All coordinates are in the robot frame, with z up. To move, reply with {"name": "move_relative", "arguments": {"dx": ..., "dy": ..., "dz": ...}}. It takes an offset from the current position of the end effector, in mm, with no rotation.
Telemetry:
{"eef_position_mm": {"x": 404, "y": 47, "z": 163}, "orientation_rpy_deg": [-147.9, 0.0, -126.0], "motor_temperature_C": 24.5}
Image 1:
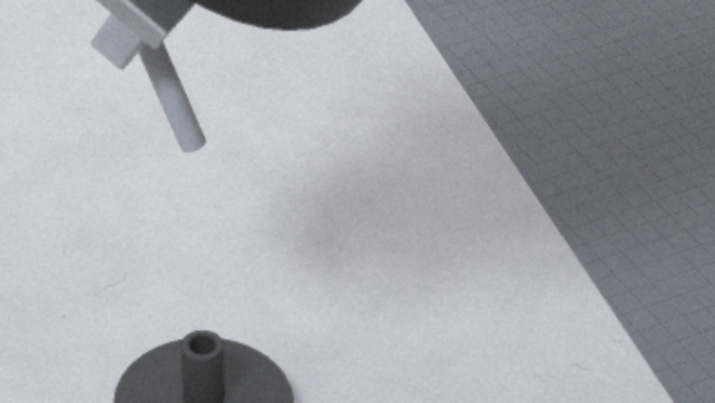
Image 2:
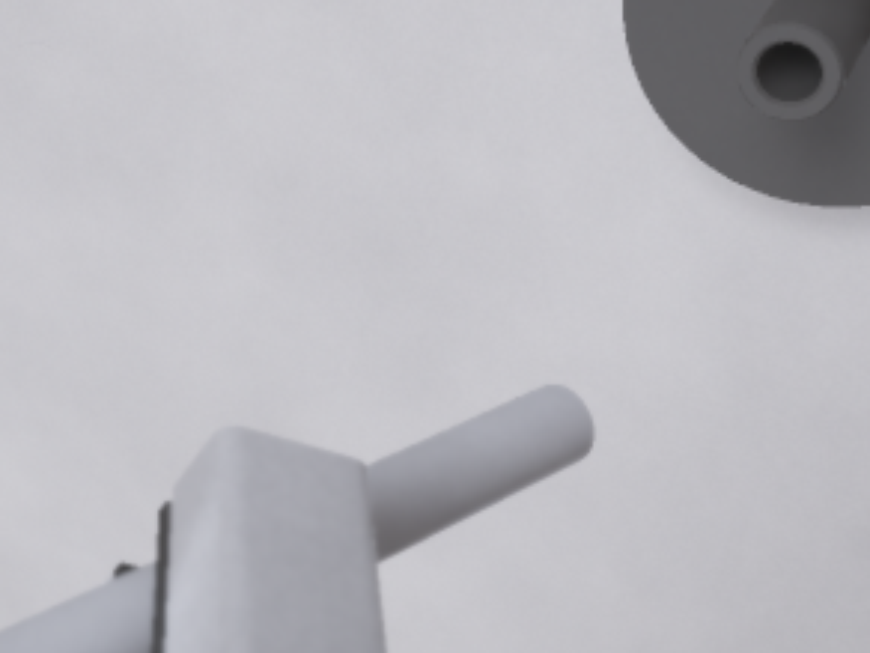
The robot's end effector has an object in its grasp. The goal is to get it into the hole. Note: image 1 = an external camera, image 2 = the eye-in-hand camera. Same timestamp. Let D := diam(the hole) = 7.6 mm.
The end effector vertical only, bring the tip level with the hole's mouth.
{"name": "move_relative", "arguments": {"dx": 0, "dy": 0, "dz": -75}}
